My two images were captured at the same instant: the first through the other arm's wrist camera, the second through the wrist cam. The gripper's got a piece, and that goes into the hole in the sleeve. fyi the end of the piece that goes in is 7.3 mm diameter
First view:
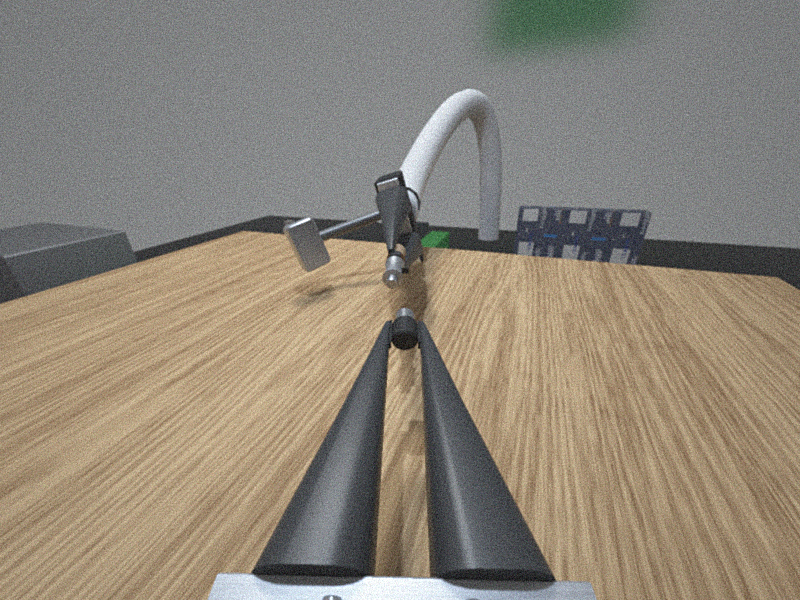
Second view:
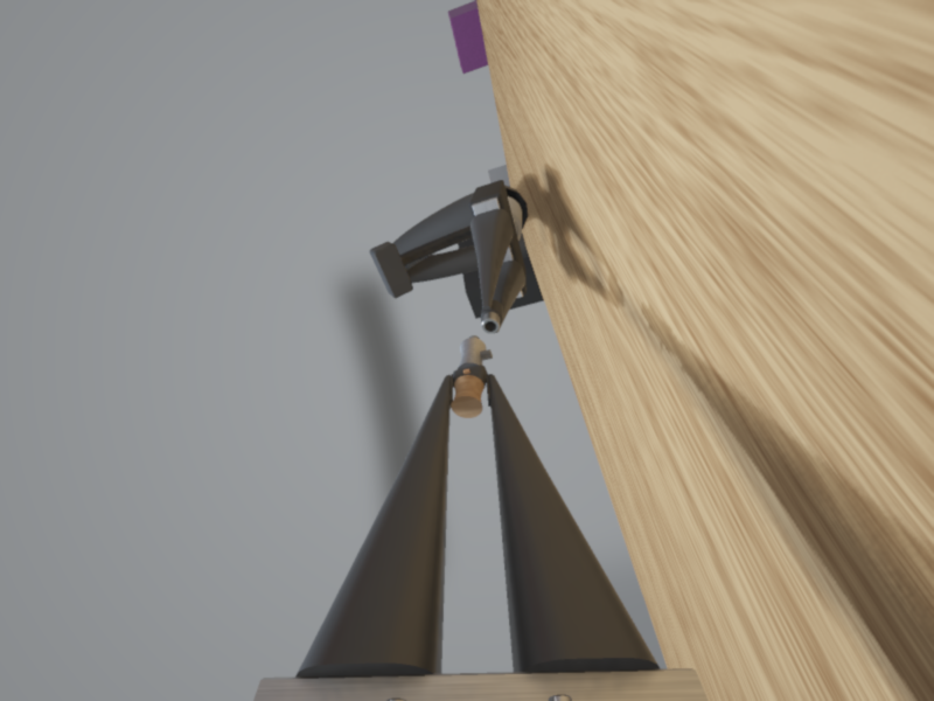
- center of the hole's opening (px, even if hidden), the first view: (405, 315)
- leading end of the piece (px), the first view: (391, 284)
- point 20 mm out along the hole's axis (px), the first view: (405, 297)
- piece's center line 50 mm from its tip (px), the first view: (396, 253)
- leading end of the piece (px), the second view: (473, 340)
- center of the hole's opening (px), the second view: (490, 326)
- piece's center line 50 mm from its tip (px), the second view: (467, 402)
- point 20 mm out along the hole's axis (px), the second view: (488, 344)
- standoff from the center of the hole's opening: 27.2 mm
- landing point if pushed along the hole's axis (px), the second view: (478, 316)
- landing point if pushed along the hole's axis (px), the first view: (389, 308)
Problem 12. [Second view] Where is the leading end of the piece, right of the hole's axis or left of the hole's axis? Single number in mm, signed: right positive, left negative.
-8.6
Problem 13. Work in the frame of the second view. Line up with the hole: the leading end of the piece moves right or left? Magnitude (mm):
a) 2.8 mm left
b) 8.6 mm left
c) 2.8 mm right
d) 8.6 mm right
d
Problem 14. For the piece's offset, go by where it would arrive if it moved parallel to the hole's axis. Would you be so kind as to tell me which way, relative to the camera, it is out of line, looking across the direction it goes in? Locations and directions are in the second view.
Toward the camera
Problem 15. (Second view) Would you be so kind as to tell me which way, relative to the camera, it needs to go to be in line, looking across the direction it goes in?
Away from the camera
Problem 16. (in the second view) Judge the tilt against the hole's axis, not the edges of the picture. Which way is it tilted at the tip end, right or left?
left
